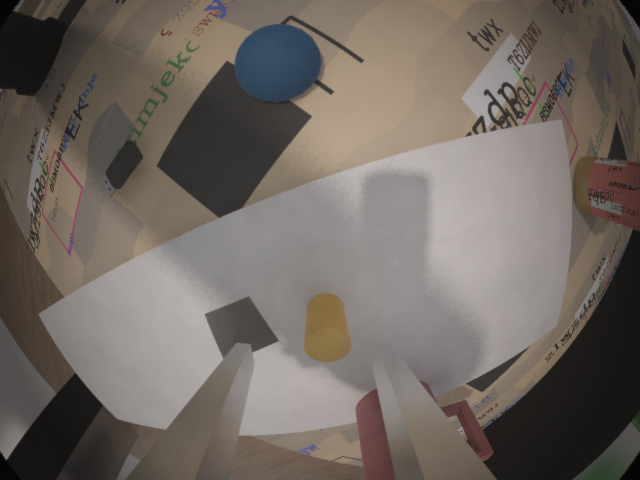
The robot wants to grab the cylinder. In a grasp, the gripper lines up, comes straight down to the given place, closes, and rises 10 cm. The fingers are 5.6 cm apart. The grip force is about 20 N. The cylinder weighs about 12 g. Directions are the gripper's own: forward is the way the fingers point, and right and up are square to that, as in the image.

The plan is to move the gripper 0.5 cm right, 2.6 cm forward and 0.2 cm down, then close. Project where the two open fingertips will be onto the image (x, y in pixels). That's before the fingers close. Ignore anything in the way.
[271, 325] and [372, 324]

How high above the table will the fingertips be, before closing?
1.4 cm

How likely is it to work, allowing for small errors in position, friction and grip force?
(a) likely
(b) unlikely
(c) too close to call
a

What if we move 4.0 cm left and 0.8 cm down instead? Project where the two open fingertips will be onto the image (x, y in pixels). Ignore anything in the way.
[183, 355] and [286, 366]

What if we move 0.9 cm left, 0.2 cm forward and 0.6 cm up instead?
[233, 340] and [355, 343]

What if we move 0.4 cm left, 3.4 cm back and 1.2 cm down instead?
[230, 425] and [373, 429]

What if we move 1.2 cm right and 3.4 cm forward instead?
[285, 314] and [381, 312]

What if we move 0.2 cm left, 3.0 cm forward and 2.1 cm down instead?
[264, 345] and [356, 345]

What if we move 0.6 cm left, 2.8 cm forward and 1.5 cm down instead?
[256, 339] and [351, 340]
